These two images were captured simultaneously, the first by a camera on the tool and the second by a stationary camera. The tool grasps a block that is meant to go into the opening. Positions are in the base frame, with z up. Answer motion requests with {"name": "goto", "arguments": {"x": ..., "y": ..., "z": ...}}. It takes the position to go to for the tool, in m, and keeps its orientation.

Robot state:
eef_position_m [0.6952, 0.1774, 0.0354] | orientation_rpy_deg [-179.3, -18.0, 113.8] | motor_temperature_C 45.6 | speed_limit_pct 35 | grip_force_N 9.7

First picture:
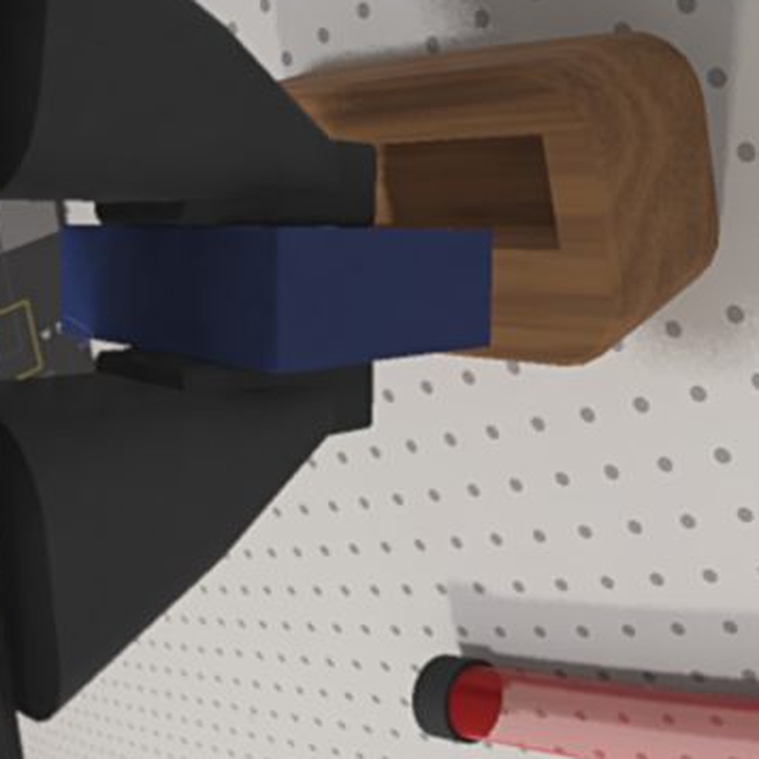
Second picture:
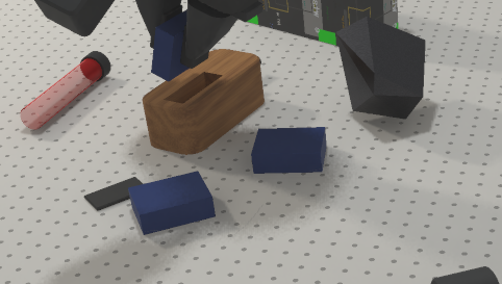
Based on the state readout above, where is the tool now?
[0.6952, 0.1774, 0.0354]

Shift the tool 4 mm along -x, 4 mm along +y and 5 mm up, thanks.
{"name": "goto", "arguments": {"x": 0.6912, "y": 0.1814, "z": 0.0404}}
